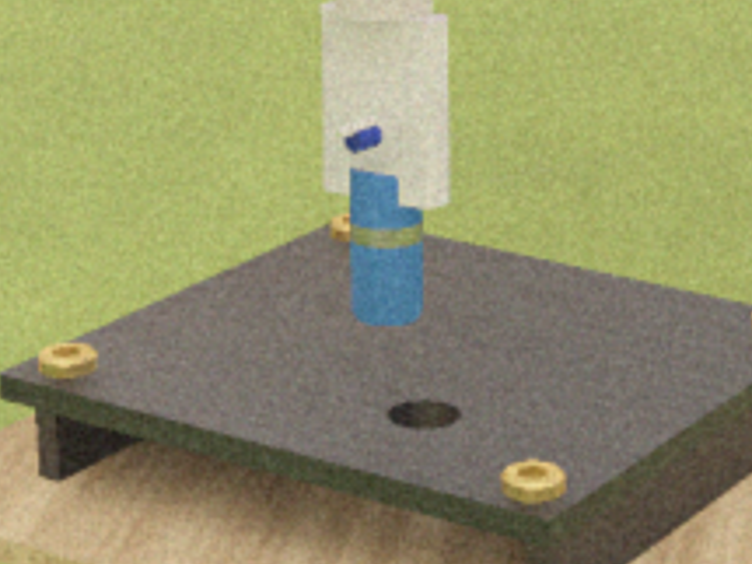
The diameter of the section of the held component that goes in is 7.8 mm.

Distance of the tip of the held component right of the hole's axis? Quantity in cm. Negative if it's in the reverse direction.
-0.39
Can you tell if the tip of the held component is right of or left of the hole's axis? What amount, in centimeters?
Left, 0.39 cm
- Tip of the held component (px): (387,316)
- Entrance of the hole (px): (423,414)
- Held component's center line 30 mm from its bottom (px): (384,45)
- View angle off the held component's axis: 72°
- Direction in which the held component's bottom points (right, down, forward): [-0.03, 0.95, 0.31]
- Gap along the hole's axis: 1.17 cm
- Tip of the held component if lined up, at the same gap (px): (423,315)
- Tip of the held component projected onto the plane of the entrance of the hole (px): (388,415)
